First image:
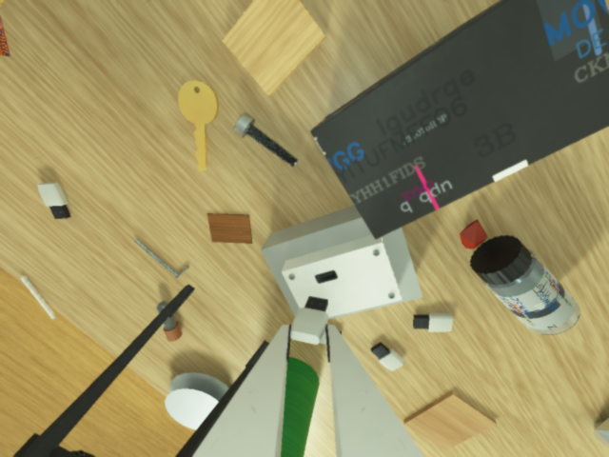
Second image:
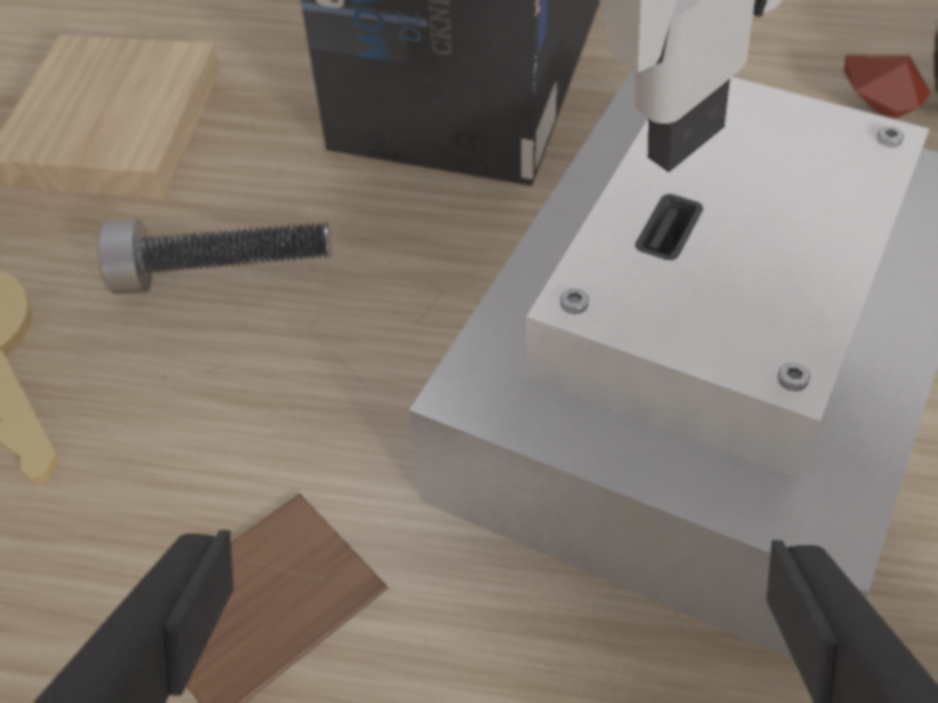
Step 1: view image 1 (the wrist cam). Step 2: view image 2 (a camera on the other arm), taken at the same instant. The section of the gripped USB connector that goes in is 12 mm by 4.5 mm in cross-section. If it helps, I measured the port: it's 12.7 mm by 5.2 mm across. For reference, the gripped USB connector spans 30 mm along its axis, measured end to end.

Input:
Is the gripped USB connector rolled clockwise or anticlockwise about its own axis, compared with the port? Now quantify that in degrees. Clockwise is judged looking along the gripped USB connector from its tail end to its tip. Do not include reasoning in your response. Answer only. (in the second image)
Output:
clockwise, 22°

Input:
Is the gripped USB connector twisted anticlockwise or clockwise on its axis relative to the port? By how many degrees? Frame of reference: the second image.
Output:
clockwise, 22°

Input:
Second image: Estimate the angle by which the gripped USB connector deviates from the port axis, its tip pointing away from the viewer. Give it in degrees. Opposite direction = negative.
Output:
9

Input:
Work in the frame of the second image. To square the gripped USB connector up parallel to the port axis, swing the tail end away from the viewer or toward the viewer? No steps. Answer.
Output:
away

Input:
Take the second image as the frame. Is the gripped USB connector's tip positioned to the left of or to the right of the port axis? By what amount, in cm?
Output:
right, 0.05 cm

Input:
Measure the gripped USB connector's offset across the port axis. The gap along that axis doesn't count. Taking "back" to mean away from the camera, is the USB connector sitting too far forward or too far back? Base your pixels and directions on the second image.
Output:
too far forward

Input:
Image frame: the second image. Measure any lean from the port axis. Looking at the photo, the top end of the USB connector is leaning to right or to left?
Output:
left

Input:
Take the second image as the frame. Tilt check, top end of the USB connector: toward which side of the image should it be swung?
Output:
Right
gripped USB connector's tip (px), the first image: [318, 300]
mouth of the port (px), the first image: [326, 276]
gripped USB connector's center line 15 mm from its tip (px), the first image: [312, 317]
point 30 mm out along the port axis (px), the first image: [322, 306]
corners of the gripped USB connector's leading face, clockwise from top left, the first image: [308, 295], [328, 299], [328, 304], [309, 301]
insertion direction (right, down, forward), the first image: [0.12, -0.42, 0.90]
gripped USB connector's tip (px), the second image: [686, 142]
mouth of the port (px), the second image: [669, 226]
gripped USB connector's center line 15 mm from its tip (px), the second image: [691, 66]
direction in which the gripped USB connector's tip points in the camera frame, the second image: [0.12, 0.52, 0.85]
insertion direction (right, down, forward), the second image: [0.03, 0.63, 0.78]
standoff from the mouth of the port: 2.11 cm
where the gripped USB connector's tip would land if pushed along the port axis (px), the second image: [669, 245]
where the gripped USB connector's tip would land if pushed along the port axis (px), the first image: [321, 280]

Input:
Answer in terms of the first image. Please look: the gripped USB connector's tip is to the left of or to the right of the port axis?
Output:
left
